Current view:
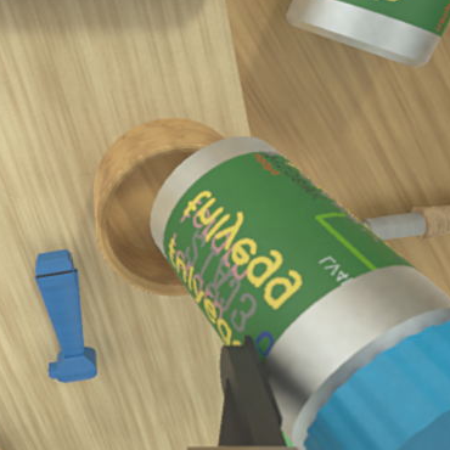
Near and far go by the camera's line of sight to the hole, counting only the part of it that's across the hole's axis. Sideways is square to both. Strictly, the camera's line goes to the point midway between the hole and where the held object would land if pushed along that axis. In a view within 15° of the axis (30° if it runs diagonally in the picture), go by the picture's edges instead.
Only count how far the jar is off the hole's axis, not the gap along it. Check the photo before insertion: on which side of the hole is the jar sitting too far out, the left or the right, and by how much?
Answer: The right, 12.6 mm
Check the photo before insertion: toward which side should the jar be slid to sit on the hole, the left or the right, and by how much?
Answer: The left, 12.6 mm
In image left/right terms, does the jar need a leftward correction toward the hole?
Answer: Yes
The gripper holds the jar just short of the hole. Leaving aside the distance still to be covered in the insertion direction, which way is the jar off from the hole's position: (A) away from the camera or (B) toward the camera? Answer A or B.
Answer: B
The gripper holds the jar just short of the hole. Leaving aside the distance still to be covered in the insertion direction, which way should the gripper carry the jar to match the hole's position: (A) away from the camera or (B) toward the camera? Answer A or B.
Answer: A
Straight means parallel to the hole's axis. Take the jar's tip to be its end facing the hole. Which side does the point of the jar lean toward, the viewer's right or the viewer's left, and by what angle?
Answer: The viewer's left, 11.5°
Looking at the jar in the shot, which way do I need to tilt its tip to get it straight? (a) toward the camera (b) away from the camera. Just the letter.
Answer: b
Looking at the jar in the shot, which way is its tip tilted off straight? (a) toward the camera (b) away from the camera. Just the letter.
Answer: a
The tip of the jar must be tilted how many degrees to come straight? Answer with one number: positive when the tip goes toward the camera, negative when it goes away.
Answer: -19.9°
